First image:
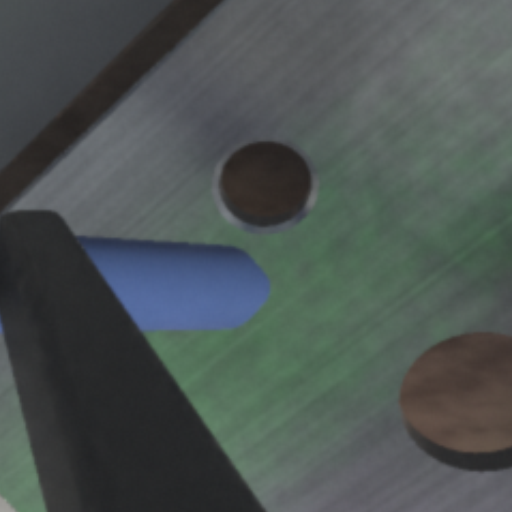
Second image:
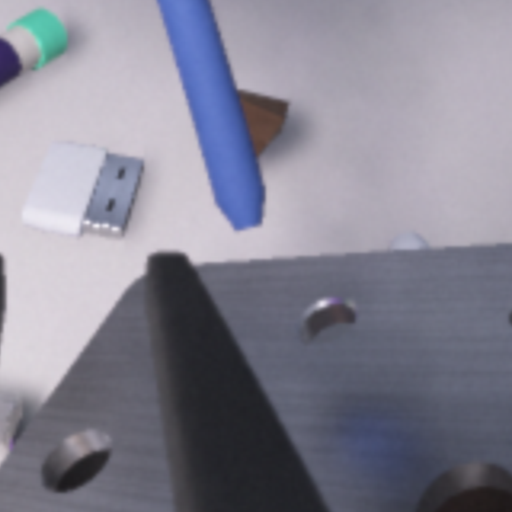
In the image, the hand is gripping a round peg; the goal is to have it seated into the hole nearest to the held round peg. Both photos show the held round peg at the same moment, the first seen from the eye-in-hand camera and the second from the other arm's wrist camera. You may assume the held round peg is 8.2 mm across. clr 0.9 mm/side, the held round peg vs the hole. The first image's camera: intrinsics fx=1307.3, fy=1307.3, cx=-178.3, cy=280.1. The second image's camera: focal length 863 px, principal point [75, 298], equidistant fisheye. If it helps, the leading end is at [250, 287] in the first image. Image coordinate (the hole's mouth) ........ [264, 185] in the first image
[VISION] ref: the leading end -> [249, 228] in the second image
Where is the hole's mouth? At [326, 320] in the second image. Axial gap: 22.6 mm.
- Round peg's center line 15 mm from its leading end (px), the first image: [164, 285]
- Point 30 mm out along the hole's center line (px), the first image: [254, 264]
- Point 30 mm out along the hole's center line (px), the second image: [257, 175]
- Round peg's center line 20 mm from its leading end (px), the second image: [214, 105]
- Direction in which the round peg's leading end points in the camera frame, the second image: [0.25, 0.97, -0.01]
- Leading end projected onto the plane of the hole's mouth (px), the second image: [300, 333]
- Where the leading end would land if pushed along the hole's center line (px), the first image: [258, 226]
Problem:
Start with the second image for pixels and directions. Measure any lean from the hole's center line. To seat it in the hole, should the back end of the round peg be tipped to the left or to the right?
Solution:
left
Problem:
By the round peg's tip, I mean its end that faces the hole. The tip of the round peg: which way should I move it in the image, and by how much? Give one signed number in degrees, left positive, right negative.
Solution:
-11°
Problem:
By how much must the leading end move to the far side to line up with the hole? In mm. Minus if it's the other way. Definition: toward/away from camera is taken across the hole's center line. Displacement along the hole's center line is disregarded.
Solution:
0.2
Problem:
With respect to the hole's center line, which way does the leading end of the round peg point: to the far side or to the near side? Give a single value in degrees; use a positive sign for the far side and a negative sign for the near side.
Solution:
-31
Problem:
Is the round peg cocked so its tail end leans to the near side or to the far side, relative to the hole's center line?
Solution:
Far side
